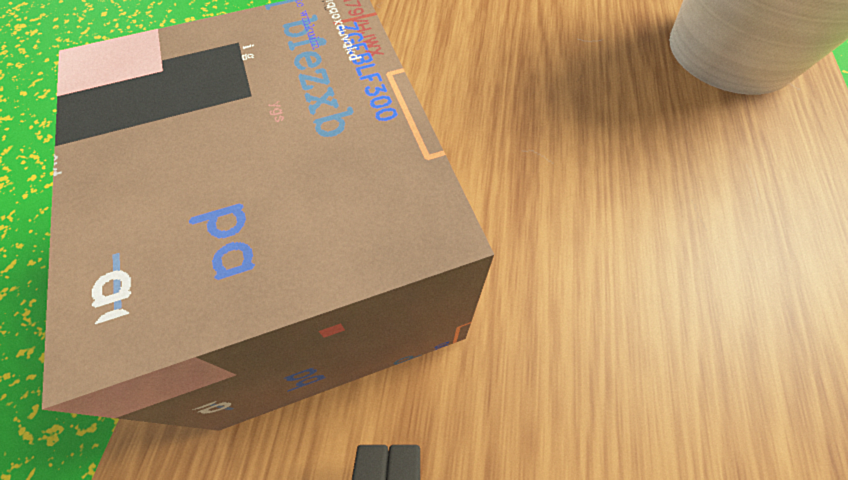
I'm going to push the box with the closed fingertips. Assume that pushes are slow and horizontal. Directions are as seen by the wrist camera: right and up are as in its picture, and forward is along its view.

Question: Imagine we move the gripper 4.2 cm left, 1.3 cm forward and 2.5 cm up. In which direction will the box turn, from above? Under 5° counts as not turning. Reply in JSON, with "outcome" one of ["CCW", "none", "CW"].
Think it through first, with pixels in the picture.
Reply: The push goes from [389, 463] to [256, 357].
In the picture, it goes mostly left.
The center of mass is at [288, 213]. Projected to the push's height, it's at [304, 242].
The push's line passes below the center of mass.
Pushing left, below the center of mass, turns it clockwise.
Answer: {"outcome": "CW"}
